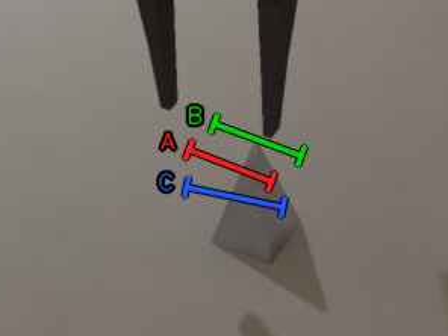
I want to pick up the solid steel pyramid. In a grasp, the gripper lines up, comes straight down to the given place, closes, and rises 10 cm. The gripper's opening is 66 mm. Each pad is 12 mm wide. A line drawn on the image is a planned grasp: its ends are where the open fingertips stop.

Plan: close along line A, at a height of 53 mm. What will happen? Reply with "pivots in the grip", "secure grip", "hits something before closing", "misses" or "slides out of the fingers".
secure grip
